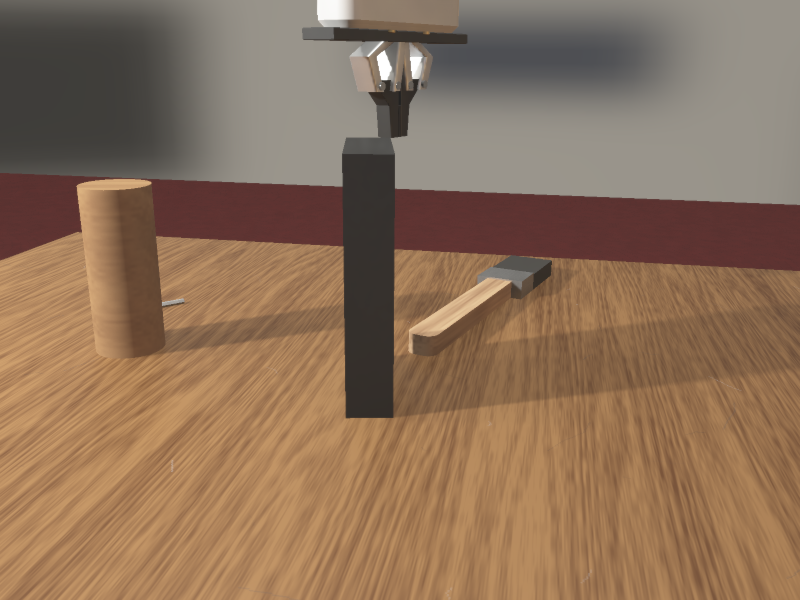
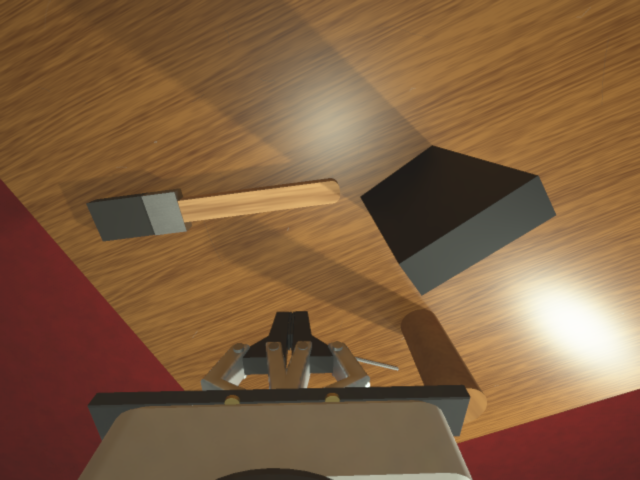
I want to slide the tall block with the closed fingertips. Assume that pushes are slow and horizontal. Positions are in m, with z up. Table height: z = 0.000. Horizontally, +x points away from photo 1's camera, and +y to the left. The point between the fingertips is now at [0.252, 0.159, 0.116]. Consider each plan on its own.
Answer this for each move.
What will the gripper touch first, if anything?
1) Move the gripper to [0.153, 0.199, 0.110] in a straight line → The tall block
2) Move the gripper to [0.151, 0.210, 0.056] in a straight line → The tall block
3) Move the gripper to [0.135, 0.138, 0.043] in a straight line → The tall block
